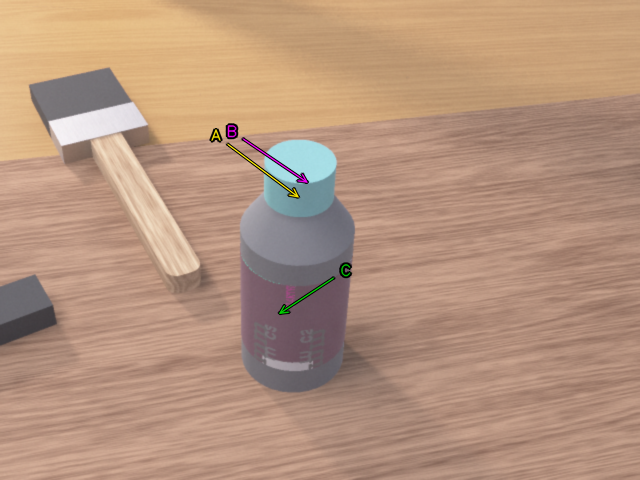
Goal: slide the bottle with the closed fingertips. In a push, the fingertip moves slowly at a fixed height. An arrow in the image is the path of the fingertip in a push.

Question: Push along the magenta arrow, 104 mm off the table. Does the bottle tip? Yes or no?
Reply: Yes
